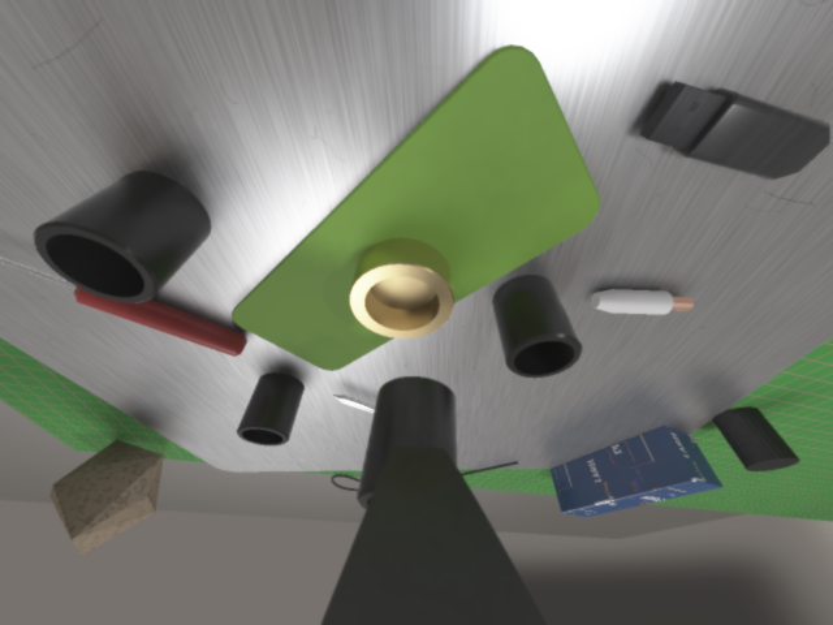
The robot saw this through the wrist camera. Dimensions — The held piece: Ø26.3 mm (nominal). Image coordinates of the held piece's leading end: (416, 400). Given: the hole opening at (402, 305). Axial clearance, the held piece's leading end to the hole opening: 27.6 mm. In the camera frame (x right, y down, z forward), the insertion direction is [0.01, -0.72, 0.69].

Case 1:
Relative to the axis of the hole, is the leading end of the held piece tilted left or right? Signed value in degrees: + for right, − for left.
4
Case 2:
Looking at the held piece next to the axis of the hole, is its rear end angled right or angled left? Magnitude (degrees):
left, 4 degrees
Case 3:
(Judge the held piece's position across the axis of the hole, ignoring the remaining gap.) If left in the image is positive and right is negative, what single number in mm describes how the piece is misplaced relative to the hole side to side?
-6.3 mm
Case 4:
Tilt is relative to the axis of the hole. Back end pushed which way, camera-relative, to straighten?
Away from the camera.
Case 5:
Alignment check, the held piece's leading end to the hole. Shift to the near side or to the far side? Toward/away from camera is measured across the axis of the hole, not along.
near side
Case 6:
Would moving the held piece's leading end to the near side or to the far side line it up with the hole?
near side
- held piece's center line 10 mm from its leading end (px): (414, 428)
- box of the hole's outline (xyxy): [364, 276, 439, 330]
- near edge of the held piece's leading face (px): (418, 376)
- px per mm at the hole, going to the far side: 2.0
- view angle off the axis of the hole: 45 degrees
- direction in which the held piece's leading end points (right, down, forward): [0.07, -0.67, 0.74]
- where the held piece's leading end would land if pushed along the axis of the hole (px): (417, 336)
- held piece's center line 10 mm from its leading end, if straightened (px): (416, 429)
